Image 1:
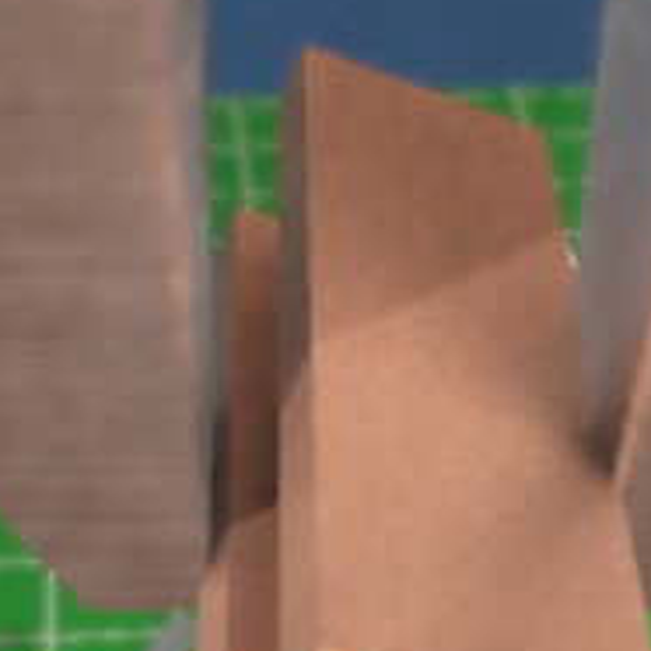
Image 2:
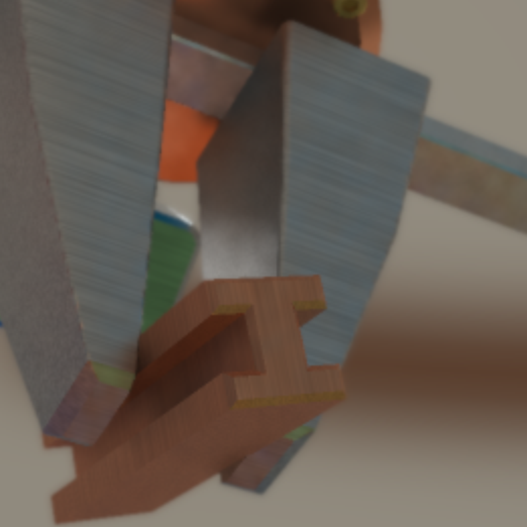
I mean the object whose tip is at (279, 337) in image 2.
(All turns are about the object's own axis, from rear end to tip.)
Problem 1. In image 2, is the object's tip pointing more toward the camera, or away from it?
toward

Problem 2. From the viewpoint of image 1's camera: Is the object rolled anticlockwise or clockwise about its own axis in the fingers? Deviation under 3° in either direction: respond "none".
clockwise

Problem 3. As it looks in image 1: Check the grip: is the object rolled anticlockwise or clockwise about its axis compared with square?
clockwise
